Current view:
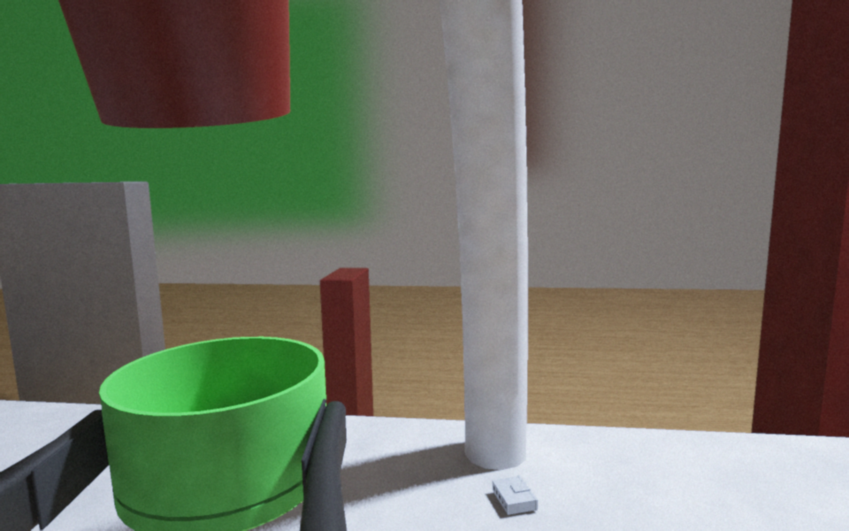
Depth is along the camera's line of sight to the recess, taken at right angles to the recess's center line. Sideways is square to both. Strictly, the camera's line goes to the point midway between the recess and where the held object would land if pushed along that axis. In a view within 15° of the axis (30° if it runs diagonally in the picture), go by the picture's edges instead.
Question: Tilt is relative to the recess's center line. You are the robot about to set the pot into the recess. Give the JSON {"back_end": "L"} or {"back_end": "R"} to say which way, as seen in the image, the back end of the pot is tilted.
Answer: {"back_end": "L"}
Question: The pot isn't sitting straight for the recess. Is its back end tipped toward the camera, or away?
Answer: Toward
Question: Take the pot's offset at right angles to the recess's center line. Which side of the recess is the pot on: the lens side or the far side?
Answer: the lens side
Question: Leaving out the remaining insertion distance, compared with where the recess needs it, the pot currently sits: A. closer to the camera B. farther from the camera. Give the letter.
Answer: A
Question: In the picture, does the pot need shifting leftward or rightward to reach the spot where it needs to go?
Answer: It needs shifting leftward.
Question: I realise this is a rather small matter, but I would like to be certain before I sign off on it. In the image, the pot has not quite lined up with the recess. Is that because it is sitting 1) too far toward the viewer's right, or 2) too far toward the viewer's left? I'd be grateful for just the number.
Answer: 1
